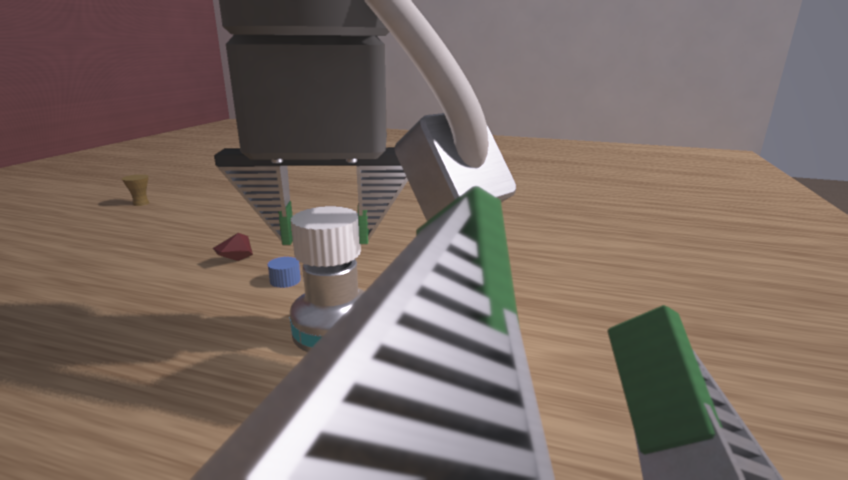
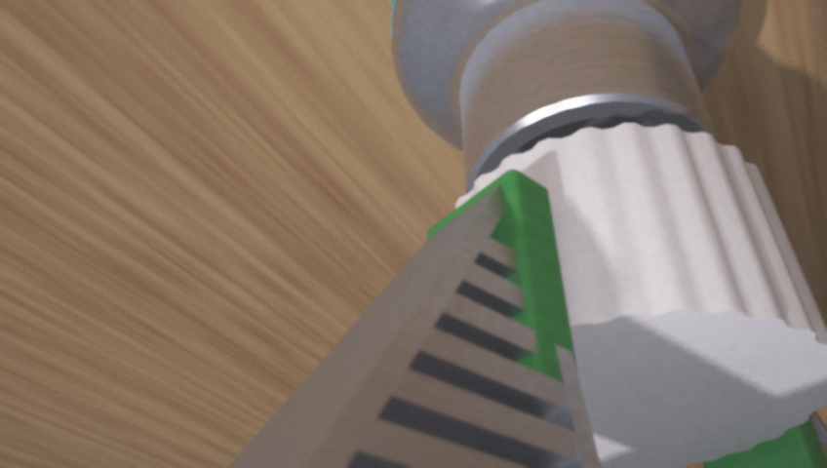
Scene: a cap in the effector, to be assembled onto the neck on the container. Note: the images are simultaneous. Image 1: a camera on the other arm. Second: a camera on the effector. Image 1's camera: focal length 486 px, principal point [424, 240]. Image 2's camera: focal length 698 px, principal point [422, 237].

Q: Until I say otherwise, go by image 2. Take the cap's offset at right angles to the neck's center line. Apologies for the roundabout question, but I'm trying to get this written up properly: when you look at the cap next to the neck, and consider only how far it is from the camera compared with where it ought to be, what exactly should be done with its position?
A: Move it closer to the camera
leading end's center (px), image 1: [327, 252]
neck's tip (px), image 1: [329, 263]
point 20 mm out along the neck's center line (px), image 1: [327, 228]
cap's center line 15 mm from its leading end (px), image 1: [325, 226]
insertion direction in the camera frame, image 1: [-0.01, 0.93, 0.38]
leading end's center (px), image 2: [599, 240]
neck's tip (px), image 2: [592, 194]
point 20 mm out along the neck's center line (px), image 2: [624, 347]
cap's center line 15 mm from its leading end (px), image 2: [625, 360]
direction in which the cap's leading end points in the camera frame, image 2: [-0.01, -0.79, 0.62]
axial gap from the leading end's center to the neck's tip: 6.0 mm
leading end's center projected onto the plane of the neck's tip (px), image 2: [591, 199]
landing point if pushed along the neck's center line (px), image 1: [328, 262]

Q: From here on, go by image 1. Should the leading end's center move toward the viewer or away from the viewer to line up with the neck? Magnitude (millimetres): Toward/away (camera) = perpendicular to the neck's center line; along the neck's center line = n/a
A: 0.8 mm toward
